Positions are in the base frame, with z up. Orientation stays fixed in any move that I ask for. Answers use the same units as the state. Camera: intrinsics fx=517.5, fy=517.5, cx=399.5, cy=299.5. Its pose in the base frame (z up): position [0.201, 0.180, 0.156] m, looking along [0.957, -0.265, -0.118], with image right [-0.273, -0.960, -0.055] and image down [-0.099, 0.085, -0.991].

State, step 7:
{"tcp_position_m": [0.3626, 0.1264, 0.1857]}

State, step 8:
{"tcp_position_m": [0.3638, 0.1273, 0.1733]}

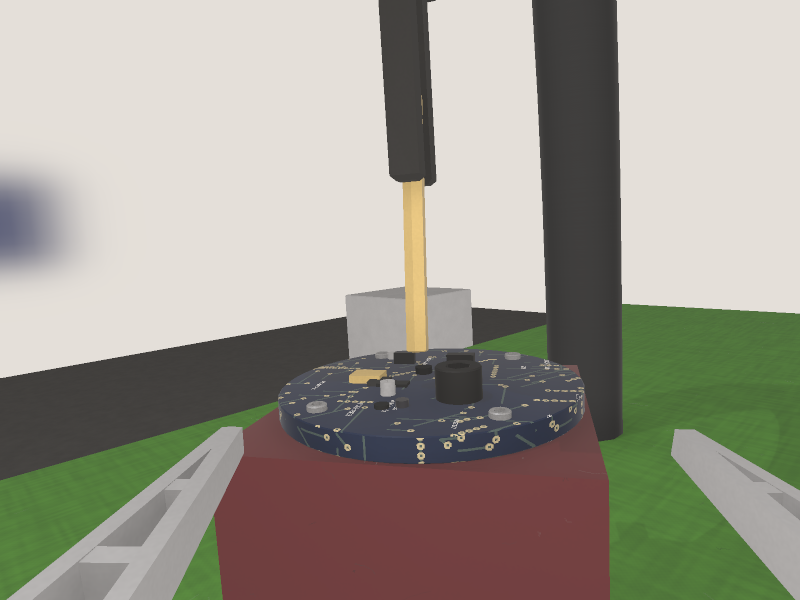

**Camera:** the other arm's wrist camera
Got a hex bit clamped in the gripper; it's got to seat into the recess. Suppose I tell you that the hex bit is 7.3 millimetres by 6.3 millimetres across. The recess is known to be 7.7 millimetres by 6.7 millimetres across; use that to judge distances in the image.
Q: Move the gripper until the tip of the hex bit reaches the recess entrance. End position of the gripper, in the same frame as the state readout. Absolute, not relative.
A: [0.3486, 0.1198, 0.1714]

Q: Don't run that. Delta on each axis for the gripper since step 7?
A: [0.0012, 0.0009, -0.0124]
